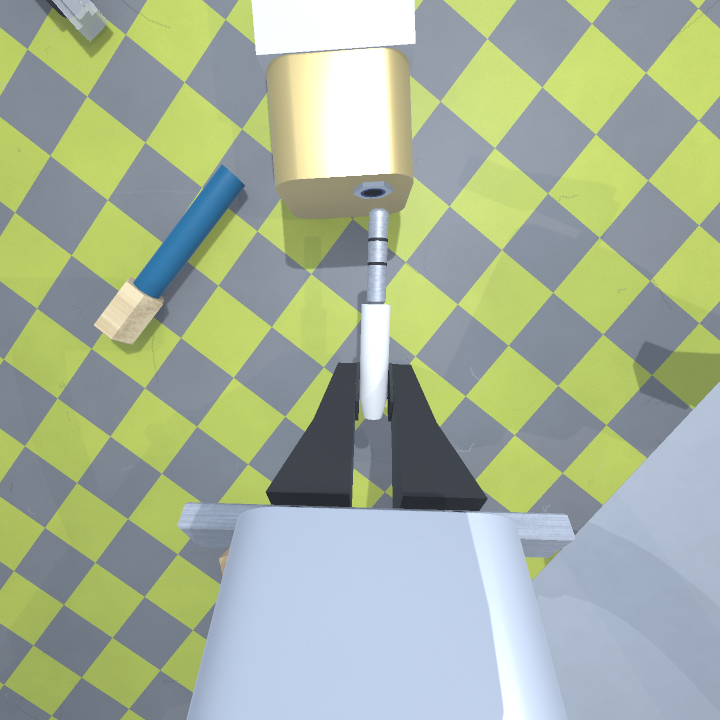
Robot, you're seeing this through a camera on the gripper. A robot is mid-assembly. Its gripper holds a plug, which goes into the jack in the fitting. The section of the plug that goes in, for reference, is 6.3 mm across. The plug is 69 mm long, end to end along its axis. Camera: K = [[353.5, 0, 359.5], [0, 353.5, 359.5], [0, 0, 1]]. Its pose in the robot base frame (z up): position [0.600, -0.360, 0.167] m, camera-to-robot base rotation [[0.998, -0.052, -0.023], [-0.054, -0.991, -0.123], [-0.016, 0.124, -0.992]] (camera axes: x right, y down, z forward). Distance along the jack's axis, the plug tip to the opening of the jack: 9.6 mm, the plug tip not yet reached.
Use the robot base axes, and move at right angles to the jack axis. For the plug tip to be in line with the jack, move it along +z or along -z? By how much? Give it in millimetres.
-z, 13.0 mm
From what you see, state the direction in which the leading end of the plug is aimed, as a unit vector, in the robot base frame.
[0.08, 1.00, 0.03]
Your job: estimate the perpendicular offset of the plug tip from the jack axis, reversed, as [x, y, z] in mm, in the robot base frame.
[-1.1, 0.0, -13.0]
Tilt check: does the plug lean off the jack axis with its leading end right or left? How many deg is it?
Right, 4.6°
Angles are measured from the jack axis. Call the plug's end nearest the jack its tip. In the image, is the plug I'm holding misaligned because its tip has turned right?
Yes
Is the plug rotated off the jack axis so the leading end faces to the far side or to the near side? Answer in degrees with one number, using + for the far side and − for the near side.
-1.8
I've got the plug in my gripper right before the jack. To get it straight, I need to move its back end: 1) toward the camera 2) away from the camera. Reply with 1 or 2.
1
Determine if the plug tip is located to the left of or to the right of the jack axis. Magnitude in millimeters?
Right, 1.7 mm
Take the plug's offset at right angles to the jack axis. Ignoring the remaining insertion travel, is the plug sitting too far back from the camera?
No.
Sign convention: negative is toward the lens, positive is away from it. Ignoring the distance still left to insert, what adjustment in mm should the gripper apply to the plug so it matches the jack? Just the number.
13.0
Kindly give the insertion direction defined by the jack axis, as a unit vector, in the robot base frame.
[0.00, 1.00, 0.00]
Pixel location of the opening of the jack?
(373, 192)
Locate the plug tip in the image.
(378, 210)
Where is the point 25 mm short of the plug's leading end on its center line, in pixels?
(376, 289)
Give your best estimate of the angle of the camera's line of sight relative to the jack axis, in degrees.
71.9°
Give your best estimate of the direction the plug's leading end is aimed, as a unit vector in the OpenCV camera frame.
[0.02, -0.99, -0.16]
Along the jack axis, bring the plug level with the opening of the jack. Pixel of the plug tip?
(377, 178)
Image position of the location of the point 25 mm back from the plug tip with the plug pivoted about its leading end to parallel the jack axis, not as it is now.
(382, 289)
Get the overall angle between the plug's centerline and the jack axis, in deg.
4.9°
